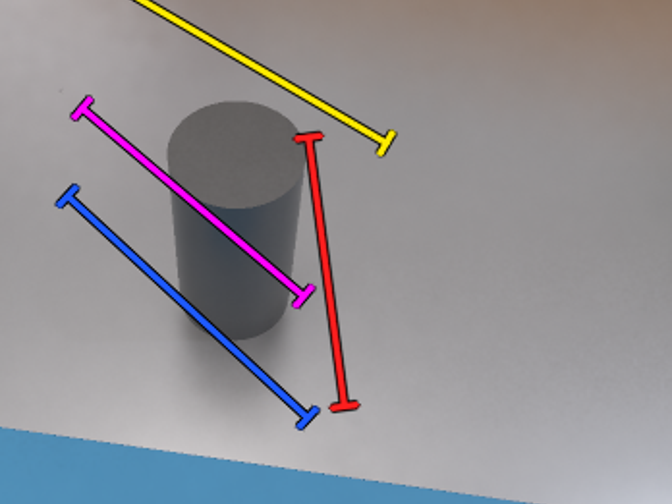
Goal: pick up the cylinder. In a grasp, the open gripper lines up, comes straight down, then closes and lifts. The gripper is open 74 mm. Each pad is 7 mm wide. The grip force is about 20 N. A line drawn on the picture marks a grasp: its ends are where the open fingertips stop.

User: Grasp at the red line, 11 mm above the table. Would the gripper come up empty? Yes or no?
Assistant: Yes
